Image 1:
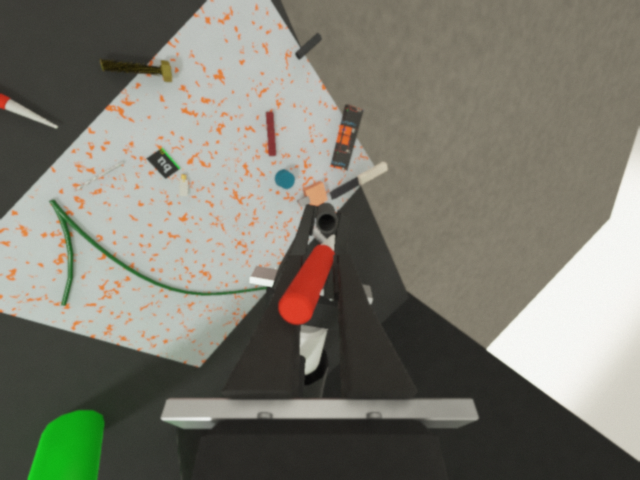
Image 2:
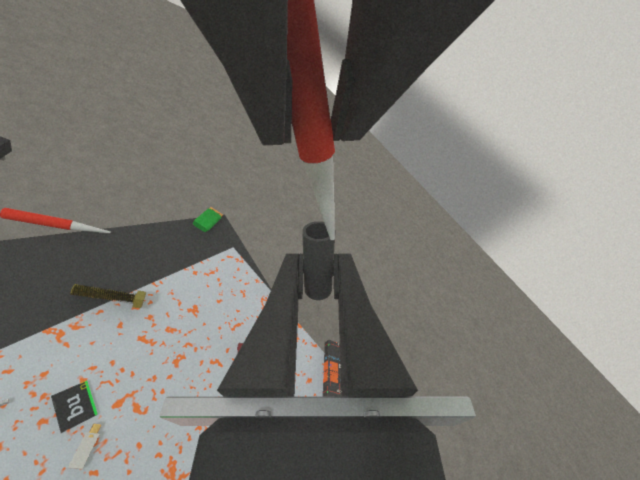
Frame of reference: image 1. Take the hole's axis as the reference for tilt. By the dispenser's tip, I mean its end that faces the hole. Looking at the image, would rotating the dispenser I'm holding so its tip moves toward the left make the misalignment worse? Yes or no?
No
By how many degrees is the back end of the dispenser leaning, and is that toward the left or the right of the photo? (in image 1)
10.5°, toward the left.
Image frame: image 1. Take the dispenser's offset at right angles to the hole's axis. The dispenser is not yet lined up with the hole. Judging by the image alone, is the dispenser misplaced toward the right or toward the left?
Toward the right
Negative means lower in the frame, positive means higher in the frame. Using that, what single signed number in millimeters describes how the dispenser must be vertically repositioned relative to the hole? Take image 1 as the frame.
+9 mm
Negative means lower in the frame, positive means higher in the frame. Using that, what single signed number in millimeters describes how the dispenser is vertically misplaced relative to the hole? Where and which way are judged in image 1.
-9 mm
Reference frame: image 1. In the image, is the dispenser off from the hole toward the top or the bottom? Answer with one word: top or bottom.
bottom
